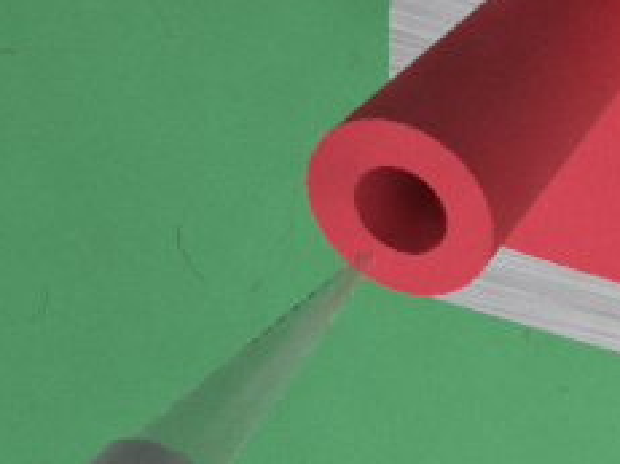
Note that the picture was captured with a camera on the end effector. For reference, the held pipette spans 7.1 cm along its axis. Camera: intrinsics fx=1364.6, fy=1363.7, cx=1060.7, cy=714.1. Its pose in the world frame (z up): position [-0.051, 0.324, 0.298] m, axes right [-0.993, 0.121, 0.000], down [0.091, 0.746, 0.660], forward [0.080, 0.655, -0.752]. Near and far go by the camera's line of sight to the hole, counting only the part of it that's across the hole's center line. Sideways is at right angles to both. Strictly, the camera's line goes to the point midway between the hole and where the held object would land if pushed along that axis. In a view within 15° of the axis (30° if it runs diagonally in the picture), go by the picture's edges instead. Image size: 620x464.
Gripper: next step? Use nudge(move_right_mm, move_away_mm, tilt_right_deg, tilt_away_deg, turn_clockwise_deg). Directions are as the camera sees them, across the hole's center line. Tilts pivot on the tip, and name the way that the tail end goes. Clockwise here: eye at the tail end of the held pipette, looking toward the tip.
nudge(-0.6, -0.3, 0, 0, 0)
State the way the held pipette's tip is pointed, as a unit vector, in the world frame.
[0.00, 0.00, -1.00]
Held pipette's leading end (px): (368, 257)
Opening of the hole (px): (401, 211)
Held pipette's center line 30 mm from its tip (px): (195, 439)
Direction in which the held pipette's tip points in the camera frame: [0.00, -0.66, 0.75]
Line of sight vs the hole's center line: 32 degrees
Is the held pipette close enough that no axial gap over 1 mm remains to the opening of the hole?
No
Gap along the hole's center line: 8.4 mm
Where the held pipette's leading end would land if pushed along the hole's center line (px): (404, 218)
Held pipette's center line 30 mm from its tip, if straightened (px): (196, 441)
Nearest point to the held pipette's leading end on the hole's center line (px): (364, 249)
